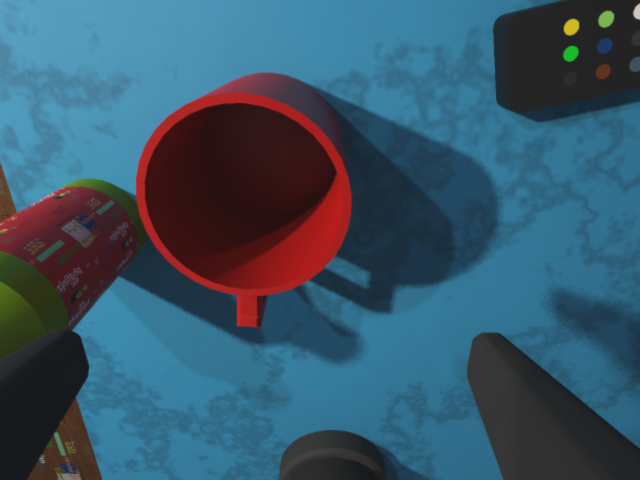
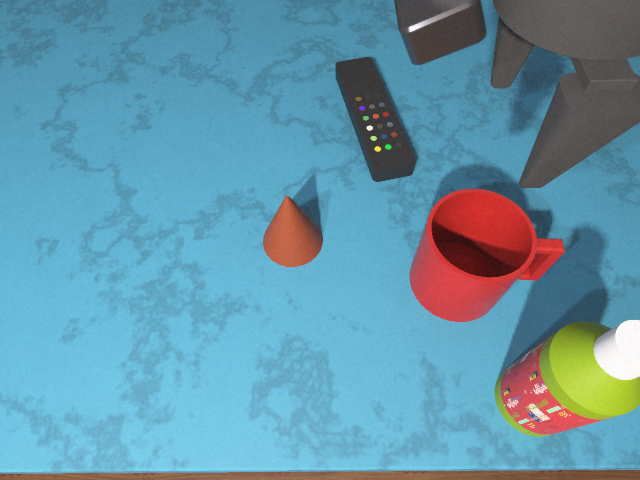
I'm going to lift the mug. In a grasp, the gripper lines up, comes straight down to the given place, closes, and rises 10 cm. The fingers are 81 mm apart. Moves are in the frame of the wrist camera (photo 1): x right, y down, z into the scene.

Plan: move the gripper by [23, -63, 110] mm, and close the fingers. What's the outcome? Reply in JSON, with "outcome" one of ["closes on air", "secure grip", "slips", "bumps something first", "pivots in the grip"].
{"outcome": "secure grip"}

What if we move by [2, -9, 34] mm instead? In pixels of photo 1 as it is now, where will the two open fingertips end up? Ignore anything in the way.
[154, 291] and [435, 293]

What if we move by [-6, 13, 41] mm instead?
[138, 359] and [404, 362]

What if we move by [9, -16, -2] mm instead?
[123, 275] and [518, 278]

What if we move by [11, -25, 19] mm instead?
[169, 235] and [487, 236]

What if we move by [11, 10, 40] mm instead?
[192, 350] and [458, 352]

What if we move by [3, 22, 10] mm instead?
[120, 433] and [466, 436]

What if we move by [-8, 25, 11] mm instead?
[78, 445] and [420, 448]
